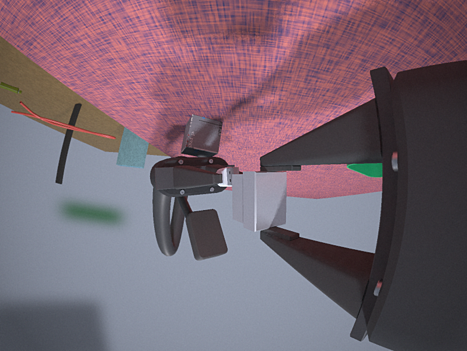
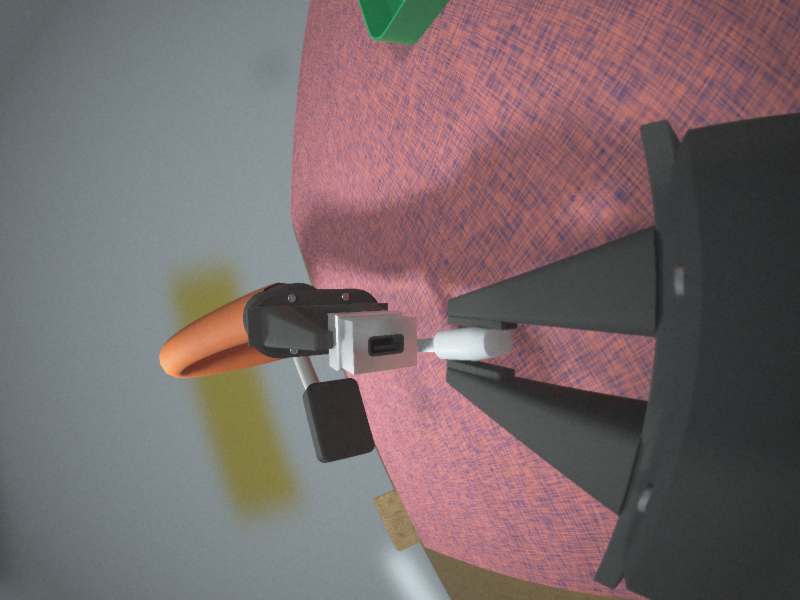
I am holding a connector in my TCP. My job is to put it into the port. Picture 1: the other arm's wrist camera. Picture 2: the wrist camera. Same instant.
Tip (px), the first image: (236, 176)
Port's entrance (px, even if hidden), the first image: (245, 195)
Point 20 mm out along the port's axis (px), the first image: (229, 193)
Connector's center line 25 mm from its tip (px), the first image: (223, 177)
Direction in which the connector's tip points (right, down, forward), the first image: [0.38, -0.04, -0.92]
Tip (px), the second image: (431, 344)
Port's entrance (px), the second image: (386, 345)
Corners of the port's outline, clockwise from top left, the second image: (370, 339), (401, 336), (401, 350), (371, 353)
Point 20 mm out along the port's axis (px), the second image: (416, 353)
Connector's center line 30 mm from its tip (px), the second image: (487, 342)
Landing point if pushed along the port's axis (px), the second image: (413, 340)
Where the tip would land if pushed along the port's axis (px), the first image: (246, 176)

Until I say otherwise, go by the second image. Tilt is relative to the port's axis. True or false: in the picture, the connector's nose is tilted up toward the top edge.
False

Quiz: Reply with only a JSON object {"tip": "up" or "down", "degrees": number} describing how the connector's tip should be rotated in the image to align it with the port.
{"tip": "up", "degrees": 7.2}

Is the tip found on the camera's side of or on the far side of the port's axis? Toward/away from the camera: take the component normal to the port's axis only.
Far side

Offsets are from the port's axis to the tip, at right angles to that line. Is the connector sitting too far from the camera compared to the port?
Yes

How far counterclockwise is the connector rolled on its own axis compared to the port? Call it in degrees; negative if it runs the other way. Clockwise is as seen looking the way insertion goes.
-1.6

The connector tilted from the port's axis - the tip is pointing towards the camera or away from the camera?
Away

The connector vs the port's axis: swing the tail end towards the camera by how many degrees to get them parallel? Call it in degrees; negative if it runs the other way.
-5.7

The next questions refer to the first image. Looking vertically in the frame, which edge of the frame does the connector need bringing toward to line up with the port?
The bottom edge

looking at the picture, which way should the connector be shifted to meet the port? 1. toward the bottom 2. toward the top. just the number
1
